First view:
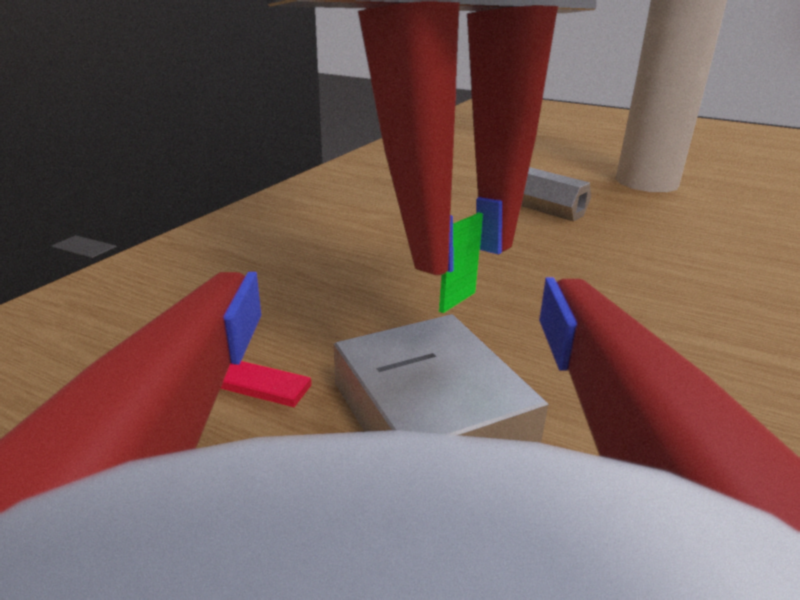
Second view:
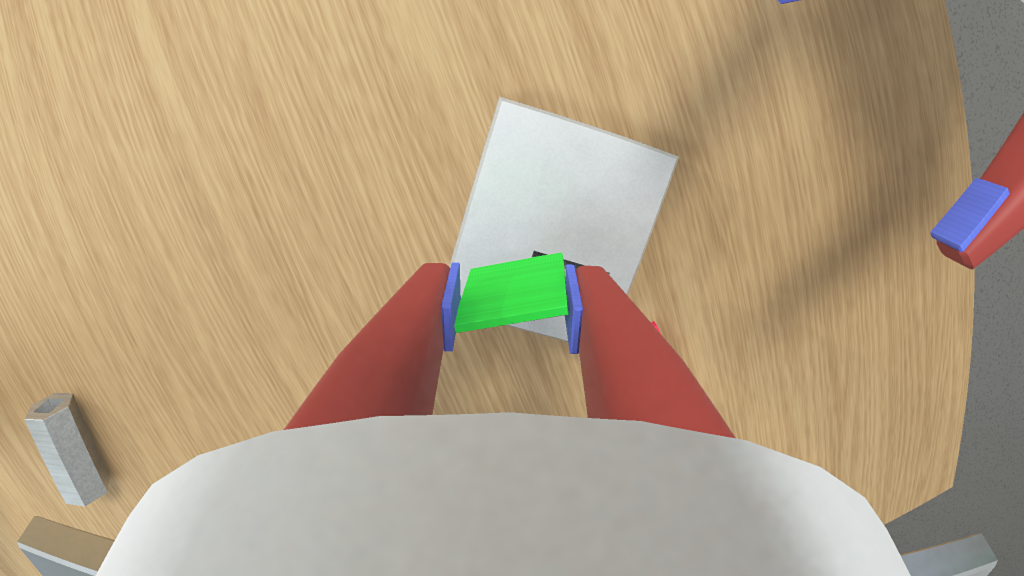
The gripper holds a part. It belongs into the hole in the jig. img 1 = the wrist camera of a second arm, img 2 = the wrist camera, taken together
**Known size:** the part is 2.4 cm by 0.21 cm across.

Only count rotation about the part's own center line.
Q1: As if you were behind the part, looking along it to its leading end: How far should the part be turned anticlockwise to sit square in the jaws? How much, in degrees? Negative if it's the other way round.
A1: -12.9
